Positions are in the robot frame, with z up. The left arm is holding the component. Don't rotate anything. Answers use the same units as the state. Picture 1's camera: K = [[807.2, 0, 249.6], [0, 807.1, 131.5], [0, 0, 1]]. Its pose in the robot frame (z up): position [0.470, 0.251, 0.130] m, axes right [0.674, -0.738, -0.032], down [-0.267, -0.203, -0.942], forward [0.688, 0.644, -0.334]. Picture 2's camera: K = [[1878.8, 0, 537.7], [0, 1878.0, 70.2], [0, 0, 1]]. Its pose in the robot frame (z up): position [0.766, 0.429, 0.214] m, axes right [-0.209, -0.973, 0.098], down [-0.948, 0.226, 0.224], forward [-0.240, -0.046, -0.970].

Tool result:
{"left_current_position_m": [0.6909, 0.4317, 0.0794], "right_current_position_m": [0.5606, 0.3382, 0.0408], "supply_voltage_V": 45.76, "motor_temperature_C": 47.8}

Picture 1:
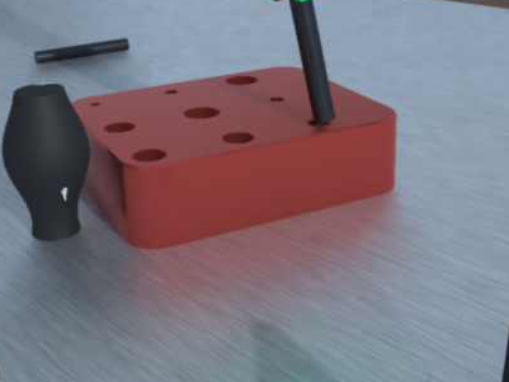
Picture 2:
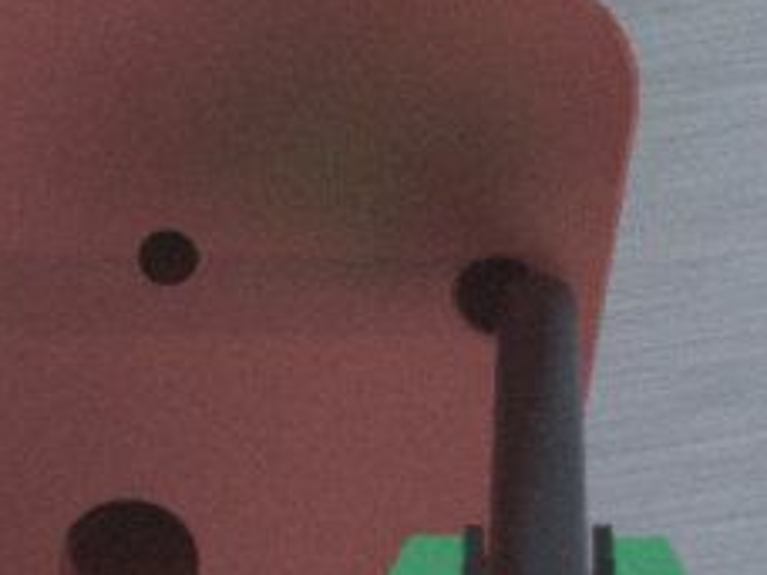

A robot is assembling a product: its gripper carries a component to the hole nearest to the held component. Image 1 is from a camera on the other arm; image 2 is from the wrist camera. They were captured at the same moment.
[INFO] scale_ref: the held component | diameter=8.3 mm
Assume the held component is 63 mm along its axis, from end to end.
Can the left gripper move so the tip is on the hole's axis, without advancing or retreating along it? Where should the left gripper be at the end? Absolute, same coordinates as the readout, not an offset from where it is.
[0.6922, 0.4354, 0.0794]

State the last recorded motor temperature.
47.8 C
